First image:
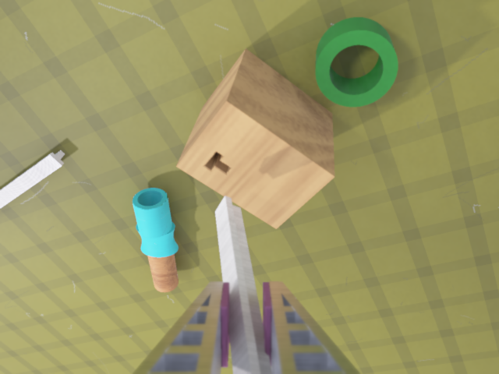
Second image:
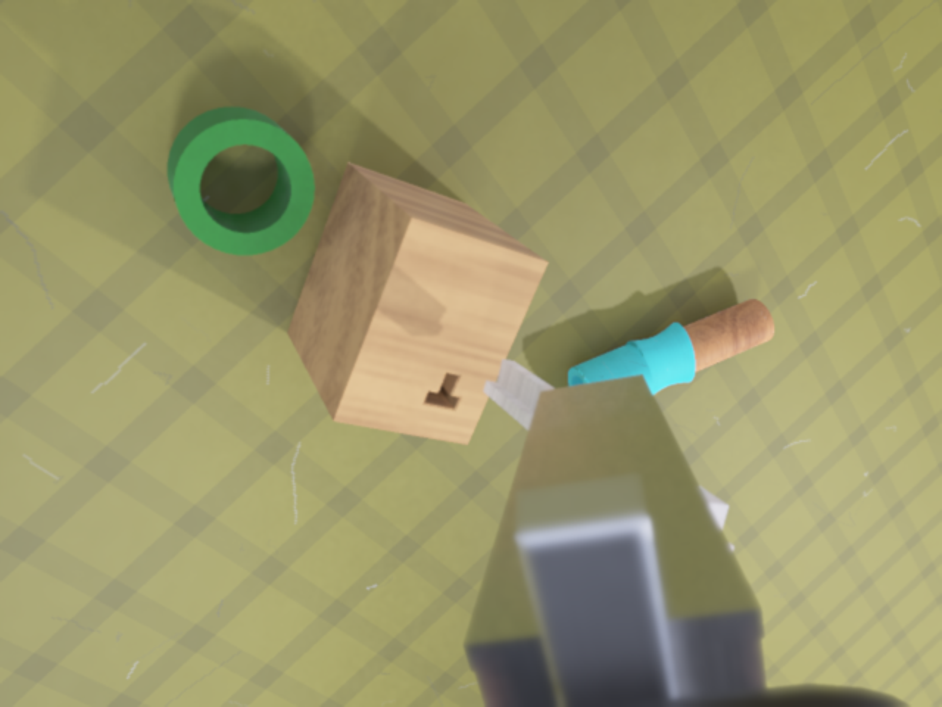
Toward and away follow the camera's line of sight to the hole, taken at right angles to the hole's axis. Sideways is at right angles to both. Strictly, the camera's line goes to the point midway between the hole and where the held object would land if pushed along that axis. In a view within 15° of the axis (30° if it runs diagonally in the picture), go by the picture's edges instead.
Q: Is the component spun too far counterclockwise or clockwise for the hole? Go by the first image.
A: Counterclockwise

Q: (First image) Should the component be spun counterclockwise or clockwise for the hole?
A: Clockwise

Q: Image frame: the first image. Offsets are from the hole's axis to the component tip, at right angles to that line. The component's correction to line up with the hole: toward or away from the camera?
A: Toward

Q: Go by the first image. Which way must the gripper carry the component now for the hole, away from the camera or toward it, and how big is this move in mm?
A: Toward the camera, 9 mm.

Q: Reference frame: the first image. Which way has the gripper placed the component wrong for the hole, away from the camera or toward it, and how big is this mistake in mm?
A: Away from the camera, 9 mm.

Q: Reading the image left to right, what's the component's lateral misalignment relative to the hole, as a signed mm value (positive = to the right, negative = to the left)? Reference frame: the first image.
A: +8 mm

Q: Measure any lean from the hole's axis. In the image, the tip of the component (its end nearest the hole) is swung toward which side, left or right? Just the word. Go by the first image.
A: left

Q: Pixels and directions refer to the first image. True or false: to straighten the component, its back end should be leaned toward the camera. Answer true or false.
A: false
